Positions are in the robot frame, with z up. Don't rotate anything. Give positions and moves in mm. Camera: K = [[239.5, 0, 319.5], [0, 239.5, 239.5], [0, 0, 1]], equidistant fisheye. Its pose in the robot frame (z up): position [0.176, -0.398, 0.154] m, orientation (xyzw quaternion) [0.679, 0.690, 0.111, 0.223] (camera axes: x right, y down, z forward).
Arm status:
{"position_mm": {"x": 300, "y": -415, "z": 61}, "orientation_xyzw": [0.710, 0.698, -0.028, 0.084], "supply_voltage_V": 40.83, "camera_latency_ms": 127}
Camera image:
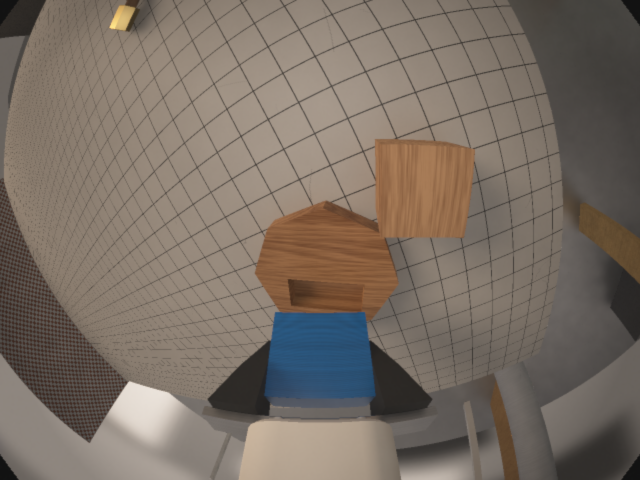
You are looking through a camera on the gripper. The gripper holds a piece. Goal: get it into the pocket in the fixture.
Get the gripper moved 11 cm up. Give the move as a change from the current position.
{"x": 0, "y": 0, "z": 110}

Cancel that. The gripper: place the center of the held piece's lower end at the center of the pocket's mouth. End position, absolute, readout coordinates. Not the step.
{"x": 301, "y": -415, "z": 31}
